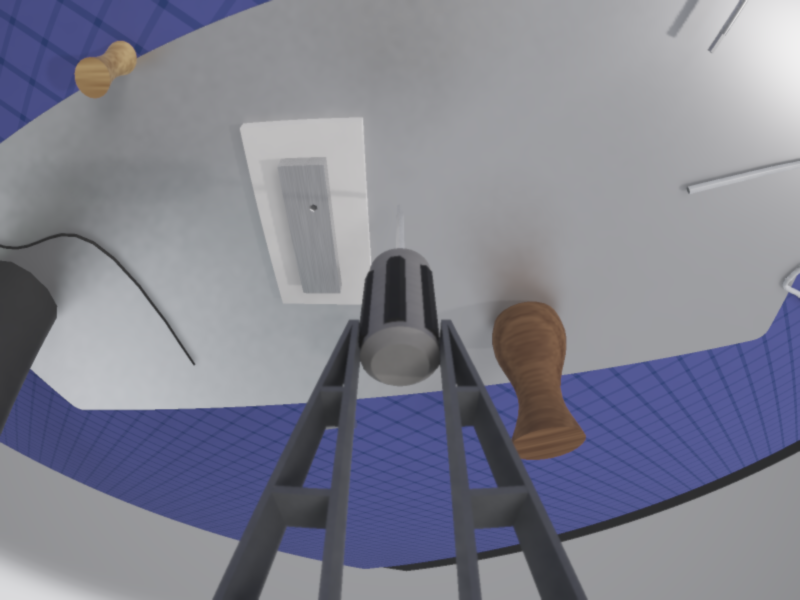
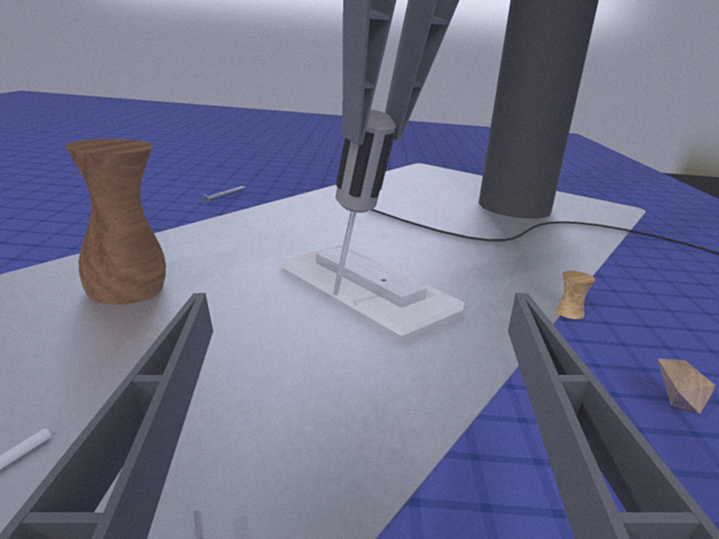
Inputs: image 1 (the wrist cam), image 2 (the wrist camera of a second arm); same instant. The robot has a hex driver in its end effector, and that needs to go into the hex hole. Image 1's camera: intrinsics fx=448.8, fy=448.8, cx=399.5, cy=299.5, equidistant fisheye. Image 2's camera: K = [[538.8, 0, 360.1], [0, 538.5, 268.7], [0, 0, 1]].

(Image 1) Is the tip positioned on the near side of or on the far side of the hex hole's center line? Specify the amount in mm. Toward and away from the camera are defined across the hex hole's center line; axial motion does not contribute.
10 mm to the near side

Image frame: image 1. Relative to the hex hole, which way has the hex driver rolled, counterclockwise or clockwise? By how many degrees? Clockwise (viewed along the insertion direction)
Hard to tell from this view: probably between 37° clockwise and 6° counterclockwise. A closer look or another angle would help.

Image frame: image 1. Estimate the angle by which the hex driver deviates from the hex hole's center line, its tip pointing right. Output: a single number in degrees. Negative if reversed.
1

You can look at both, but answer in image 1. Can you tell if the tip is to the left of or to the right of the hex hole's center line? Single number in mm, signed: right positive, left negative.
38

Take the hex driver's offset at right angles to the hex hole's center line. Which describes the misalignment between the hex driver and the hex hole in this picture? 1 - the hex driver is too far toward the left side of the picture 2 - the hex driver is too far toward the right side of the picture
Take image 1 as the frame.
2

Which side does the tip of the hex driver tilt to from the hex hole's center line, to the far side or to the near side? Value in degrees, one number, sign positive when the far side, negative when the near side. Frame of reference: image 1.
13

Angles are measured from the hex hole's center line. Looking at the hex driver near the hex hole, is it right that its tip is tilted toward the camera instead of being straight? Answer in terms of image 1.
No

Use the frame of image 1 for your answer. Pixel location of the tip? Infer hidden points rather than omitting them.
(400, 206)

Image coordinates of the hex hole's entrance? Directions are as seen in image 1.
(313, 207)

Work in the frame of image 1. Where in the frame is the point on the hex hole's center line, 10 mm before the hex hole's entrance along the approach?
(309, 221)

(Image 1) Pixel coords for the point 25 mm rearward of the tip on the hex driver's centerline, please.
(400, 231)

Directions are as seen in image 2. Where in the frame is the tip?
(335, 294)

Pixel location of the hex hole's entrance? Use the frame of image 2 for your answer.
(383, 280)

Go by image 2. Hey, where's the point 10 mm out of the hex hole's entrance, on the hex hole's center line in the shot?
(385, 264)

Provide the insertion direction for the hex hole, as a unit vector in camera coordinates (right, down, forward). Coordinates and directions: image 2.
[-0.07, 0.92, 0.39]

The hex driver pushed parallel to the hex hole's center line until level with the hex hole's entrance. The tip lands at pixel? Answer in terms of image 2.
(335, 297)

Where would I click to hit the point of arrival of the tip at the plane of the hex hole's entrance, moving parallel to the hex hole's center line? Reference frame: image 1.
(400, 204)

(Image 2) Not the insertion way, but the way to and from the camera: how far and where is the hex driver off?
29 mm too close to the camera

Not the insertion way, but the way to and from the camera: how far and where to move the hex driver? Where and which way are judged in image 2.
29 mm farther from the camera
